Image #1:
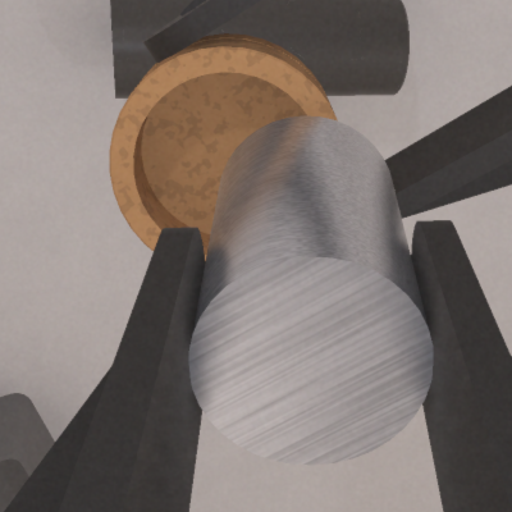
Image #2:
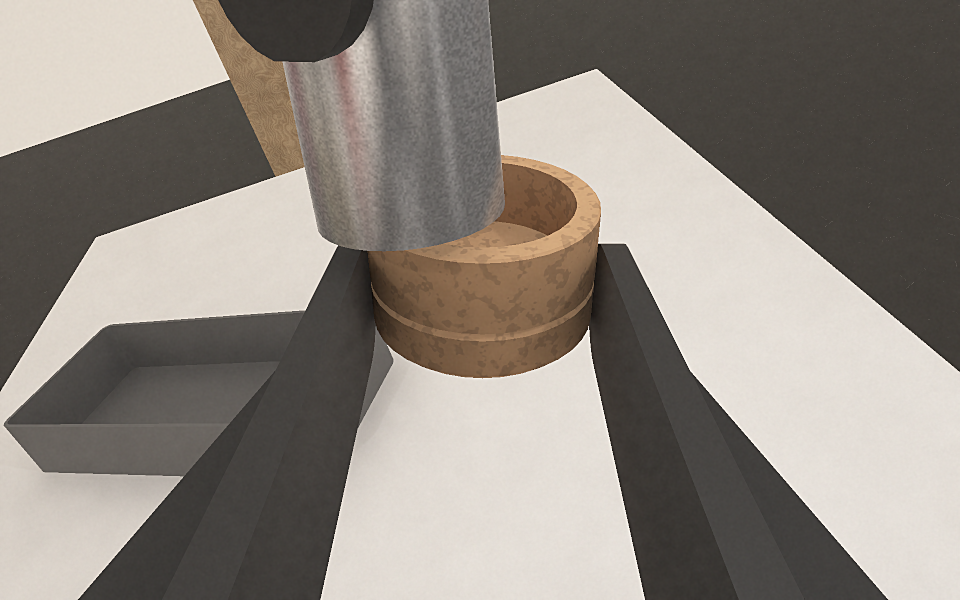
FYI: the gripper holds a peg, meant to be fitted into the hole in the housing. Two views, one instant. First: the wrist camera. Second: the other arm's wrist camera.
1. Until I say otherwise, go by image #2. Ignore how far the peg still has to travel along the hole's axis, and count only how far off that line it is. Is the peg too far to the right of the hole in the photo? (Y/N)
N

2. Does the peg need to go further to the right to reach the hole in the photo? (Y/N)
Y

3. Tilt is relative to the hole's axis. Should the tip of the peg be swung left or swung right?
It should be swung left.

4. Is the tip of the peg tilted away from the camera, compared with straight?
No

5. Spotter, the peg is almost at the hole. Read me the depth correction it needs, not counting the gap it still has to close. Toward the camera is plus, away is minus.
-7.9 mm
